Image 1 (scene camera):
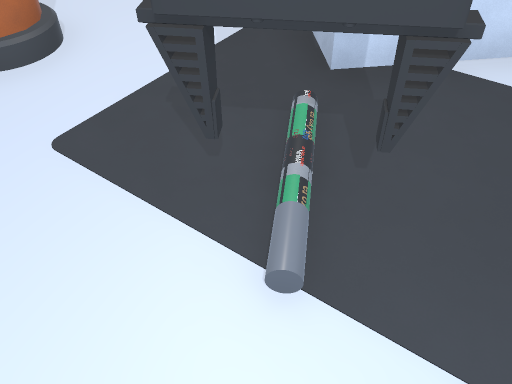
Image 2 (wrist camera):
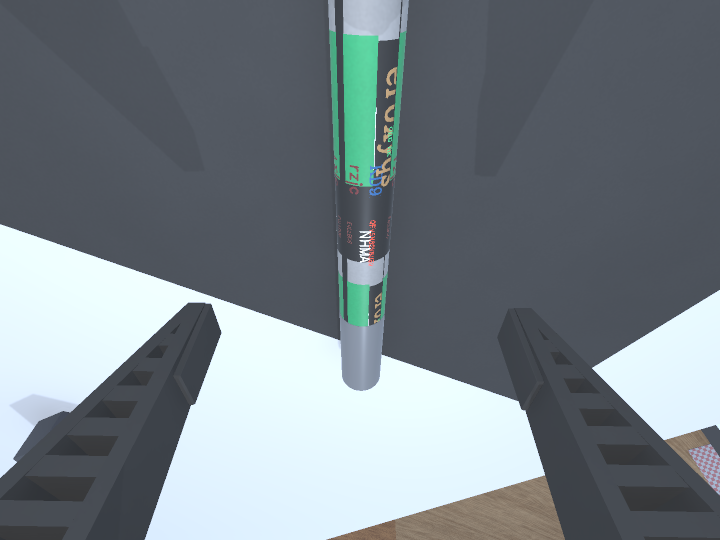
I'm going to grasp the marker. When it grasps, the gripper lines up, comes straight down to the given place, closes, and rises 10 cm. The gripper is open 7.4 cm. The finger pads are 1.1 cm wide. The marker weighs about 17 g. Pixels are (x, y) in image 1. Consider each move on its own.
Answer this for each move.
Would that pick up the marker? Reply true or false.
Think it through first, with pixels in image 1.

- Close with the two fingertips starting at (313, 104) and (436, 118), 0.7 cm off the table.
Way in: a finger hits the marker at (305, 97).
Answer: false

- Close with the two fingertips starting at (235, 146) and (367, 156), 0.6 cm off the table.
Way in: clear.
The fingers overlap it by 1.1 cm from their tips.
Width at the pads: 1.5 cm
Once gripped, the pads press on it head-on.
Weight: about 17 g
Center of mass: (296, 173), 2.2 cm horizontally from the middle of where it's gripped
The pads can hold that.
Answer: true

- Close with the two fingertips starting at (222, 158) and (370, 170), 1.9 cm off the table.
Way in: clear.
Between the pads: nothing. They close 0.2 cm short of it.
Answer: false

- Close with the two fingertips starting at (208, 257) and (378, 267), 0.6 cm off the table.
Way in: clear.
The fingers overlap it by 1.0 cm from their tips.
Width at the pads: 1.6 cm
Once gripped, the pads press on it head-on.
Weight: about 17 g
Center of mass: (296, 173), 5.8 cm horizontally from the middle of where it's gripped
The pads can hold that.
Answer: true

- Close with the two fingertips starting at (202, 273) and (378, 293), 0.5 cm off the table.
Way in: clear.
The fingers overlap it by 1.1 cm from their tips.
Width at the pads: 1.5 cm
Once gripped, the pads press on it head-on.
Weight: about 17 g
Center of mass: (296, 173), 6.7 cm horizontally from the middle of where it's gripped
The pads can hold that.
Answer: true
